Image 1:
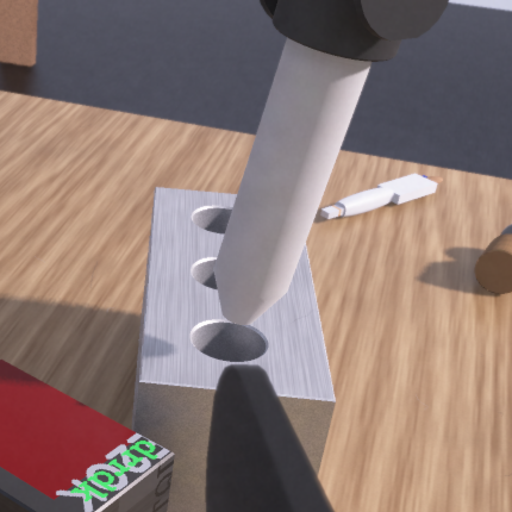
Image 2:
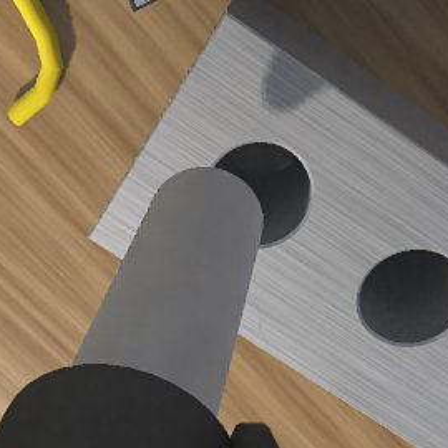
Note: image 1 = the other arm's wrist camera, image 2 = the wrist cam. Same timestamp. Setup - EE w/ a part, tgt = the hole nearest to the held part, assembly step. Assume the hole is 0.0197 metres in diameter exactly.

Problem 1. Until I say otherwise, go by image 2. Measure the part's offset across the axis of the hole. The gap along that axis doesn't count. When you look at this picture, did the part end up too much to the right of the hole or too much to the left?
left
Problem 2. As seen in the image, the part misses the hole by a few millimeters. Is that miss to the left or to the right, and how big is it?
To the left, 7.5 mm
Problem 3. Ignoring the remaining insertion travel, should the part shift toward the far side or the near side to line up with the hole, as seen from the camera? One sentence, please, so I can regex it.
It should shift toward the far side.
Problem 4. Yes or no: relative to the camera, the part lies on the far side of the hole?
No
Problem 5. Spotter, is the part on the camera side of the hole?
Yes
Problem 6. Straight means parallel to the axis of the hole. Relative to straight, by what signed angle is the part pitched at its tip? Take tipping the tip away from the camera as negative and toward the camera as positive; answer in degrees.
+7.8°
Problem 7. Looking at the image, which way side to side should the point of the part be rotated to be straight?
Left
